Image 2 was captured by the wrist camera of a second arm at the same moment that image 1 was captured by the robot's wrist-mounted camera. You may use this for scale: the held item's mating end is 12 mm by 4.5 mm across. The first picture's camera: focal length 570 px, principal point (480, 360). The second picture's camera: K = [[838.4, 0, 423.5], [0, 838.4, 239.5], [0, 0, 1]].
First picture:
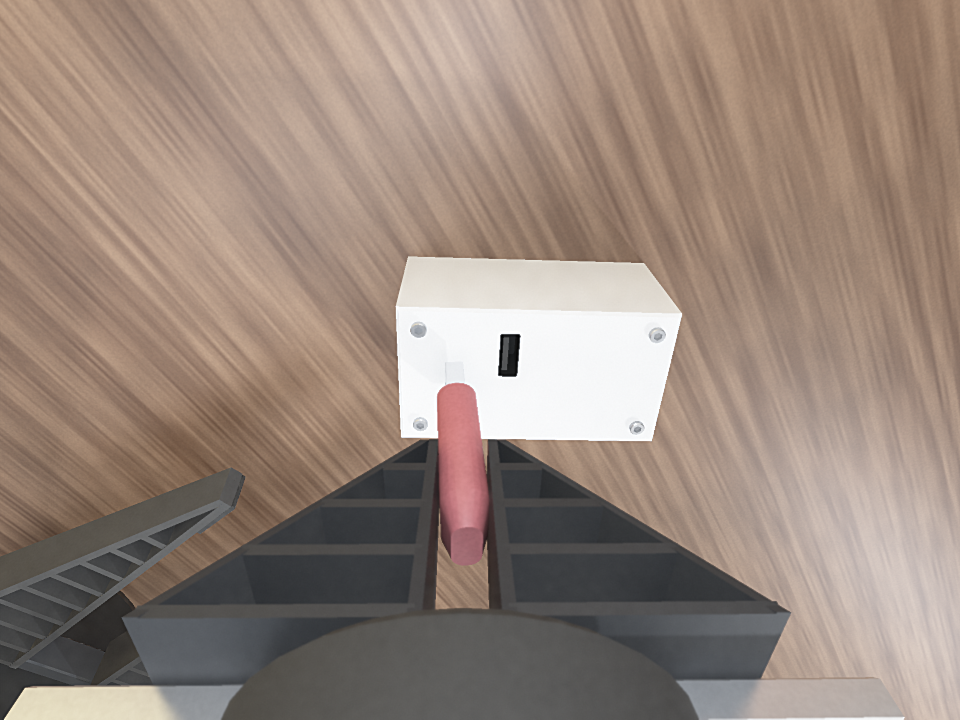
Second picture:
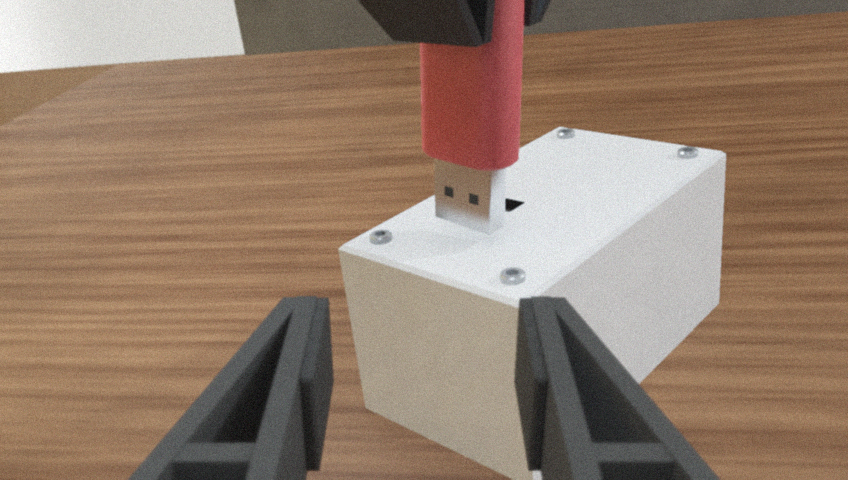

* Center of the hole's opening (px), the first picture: (509, 355)
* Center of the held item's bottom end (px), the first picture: (454, 380)
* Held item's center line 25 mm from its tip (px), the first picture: (459, 448)
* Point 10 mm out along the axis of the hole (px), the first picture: (511, 376)
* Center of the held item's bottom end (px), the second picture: (469, 222)
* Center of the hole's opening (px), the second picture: (490, 201)
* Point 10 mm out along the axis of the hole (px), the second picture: (486, 151)
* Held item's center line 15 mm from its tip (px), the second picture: (469, 139)
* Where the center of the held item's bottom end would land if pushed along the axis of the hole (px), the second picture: (470, 236)
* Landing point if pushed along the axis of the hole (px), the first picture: (454, 375)
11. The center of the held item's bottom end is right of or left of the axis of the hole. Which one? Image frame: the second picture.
Left
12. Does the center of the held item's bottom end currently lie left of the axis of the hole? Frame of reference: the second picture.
Yes
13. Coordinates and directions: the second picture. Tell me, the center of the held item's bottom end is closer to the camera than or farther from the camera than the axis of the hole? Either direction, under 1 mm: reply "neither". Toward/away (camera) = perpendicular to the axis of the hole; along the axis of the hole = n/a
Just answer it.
Closer
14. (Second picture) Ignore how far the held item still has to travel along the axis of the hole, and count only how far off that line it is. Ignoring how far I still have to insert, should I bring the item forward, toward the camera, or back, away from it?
I should bring it back.
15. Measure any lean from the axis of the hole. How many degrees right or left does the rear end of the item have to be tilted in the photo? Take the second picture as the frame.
5° left.
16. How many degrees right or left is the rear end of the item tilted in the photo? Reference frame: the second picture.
5° right.
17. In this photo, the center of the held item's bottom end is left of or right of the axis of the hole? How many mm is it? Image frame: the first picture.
14.2 mm left
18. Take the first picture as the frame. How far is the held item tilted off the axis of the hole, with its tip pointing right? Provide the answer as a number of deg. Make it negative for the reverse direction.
-3
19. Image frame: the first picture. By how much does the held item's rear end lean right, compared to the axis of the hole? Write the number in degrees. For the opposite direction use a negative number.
3
